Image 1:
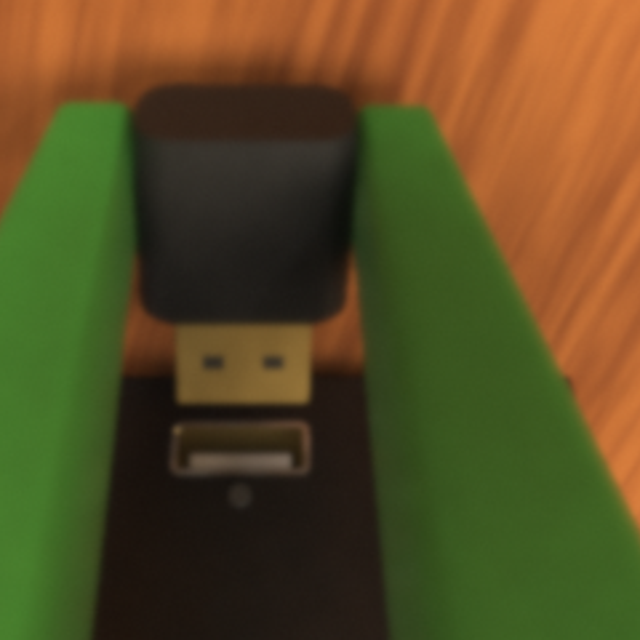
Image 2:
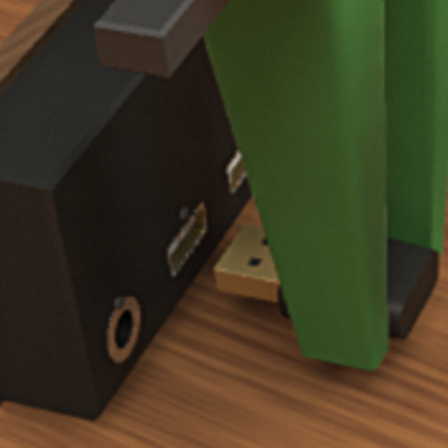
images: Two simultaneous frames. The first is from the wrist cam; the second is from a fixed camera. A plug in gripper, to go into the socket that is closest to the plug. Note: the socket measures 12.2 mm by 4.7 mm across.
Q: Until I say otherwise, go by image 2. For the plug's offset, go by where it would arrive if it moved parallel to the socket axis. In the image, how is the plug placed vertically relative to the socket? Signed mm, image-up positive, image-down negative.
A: -1.3 mm
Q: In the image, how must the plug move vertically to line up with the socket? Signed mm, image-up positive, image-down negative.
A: +1.3 mm
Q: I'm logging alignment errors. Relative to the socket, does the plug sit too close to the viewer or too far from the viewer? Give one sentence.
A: It sits too far from the viewer.
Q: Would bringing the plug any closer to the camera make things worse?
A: No
